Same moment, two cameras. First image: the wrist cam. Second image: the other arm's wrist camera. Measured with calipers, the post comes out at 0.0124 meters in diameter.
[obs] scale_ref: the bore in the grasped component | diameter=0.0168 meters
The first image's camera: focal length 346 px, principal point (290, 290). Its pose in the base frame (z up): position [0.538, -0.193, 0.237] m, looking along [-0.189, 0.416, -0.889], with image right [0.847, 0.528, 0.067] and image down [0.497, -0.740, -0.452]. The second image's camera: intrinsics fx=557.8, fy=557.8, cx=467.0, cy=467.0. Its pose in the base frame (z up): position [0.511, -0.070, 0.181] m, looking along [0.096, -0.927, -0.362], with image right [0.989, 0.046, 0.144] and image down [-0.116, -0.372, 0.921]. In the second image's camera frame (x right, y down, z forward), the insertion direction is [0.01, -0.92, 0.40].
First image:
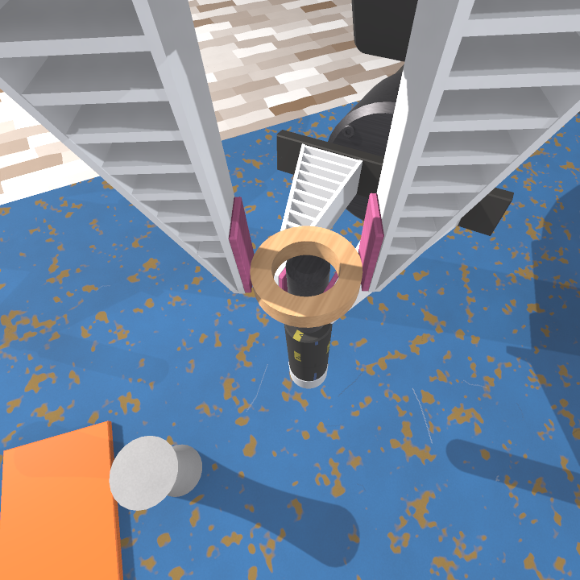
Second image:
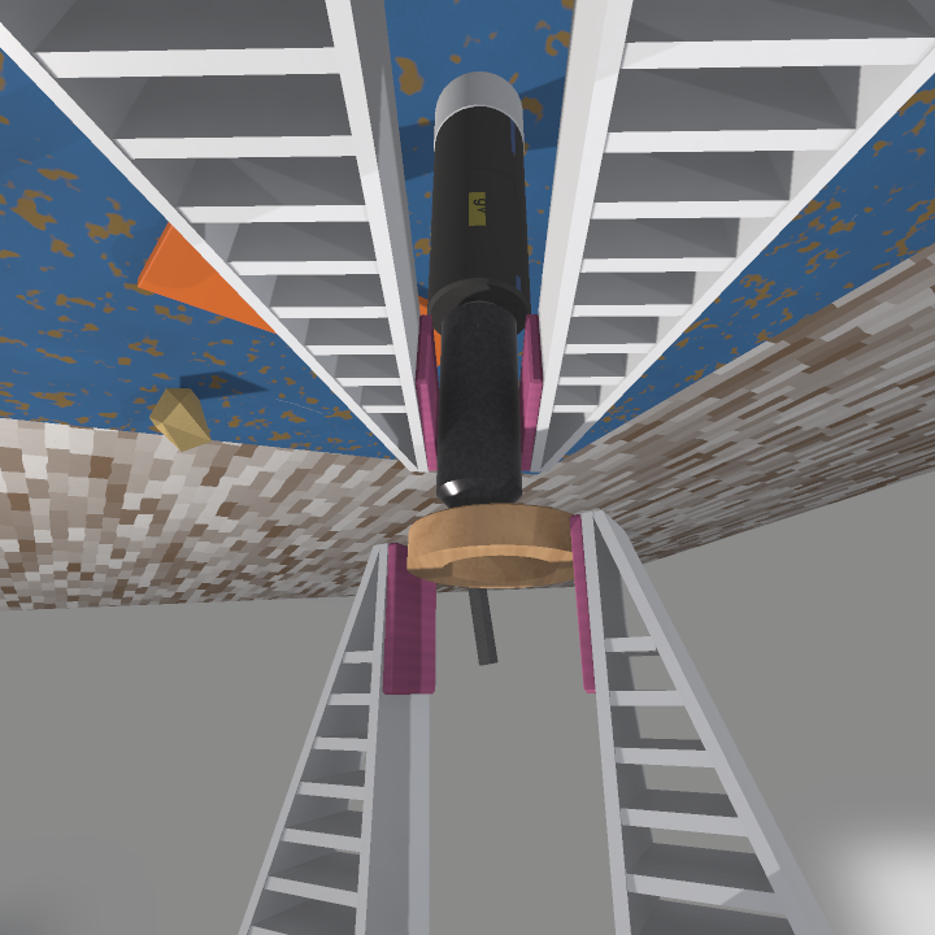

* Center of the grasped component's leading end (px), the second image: (498, 533)
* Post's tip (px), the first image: (307, 261)
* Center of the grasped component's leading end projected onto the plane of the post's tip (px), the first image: (306, 284)
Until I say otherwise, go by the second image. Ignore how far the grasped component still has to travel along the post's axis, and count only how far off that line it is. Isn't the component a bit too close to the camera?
No
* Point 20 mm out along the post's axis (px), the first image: (307, 206)
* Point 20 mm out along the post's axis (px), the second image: (479, 655)
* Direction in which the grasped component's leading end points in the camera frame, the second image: [0.01, -0.92, 0.40]
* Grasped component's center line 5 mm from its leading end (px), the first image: (305, 268)
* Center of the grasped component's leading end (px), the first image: (306, 280)
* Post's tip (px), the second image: (479, 507)
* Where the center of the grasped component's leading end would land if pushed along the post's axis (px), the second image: (498, 522)
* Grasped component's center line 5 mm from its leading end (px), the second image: (499, 565)
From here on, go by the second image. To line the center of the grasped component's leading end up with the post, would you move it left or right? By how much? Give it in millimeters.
Left, 3 mm
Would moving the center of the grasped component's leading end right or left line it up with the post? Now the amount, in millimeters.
Left, 3 mm
